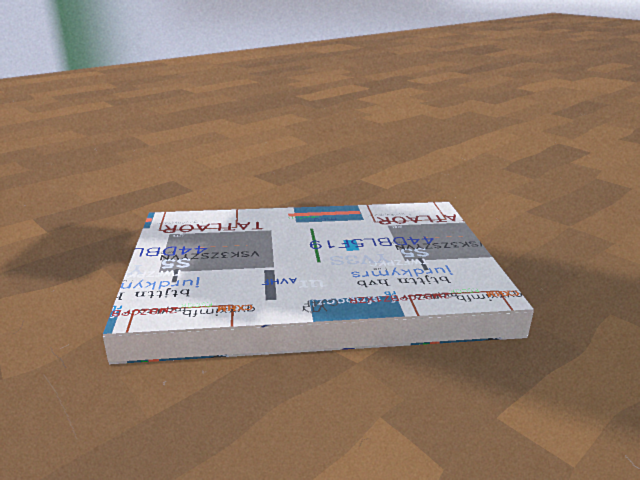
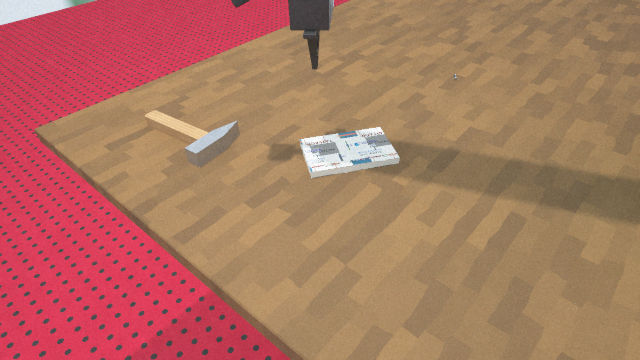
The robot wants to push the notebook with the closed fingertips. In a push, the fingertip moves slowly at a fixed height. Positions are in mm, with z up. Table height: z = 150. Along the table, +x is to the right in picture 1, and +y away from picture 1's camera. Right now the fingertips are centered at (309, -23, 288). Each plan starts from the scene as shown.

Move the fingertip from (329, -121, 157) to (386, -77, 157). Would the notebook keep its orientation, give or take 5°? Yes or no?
No

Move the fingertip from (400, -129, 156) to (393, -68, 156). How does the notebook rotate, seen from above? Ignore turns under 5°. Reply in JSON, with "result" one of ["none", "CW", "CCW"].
{"result": "CCW"}

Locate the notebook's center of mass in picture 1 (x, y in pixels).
(312, 266)
